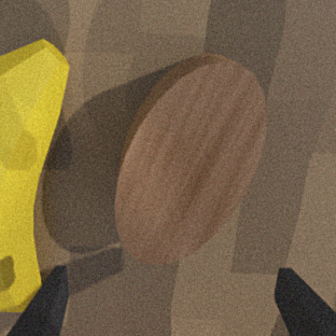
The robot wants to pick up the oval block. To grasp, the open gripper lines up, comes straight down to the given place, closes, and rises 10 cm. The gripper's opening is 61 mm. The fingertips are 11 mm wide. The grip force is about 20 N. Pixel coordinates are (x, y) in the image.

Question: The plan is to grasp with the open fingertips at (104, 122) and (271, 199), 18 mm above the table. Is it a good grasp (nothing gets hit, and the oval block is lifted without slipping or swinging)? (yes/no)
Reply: yes
